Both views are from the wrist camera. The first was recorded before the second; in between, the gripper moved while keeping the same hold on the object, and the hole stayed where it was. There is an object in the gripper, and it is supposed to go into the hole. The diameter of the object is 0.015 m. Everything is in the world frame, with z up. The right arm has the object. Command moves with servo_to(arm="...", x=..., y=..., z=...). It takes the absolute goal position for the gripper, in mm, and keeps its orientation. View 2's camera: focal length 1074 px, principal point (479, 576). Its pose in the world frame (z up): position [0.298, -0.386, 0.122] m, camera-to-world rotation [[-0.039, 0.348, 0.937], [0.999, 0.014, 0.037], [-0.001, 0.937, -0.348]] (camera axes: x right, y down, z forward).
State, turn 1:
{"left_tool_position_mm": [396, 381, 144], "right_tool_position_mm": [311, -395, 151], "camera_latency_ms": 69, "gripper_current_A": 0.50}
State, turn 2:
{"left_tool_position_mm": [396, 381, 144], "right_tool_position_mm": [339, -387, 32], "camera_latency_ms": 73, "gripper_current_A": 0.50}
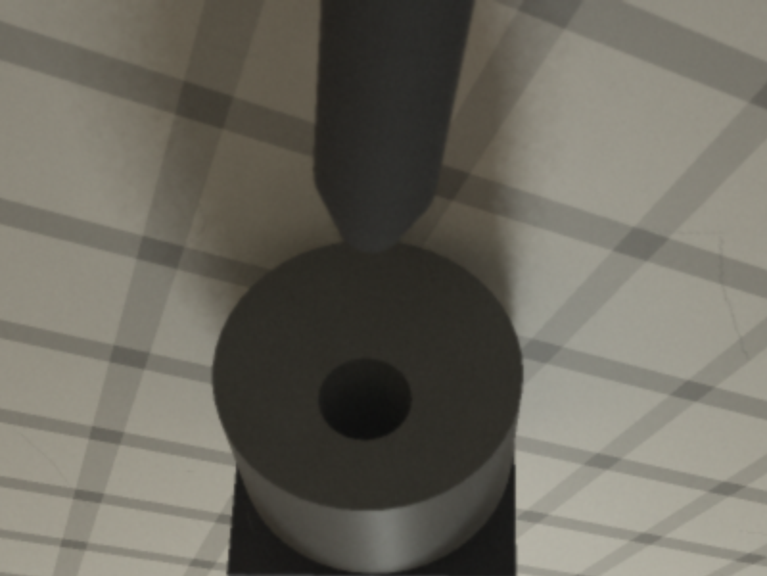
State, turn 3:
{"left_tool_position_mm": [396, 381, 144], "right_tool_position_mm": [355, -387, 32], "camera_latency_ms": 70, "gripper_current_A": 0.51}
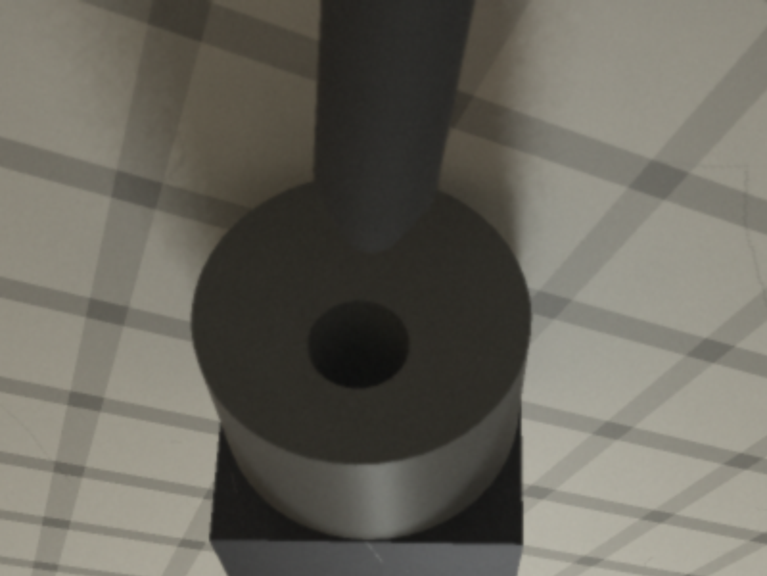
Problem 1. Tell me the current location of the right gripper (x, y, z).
[355, -387, 32]

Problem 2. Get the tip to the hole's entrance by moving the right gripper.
servo_to(arm="right", x=382, y=-390, z=32)
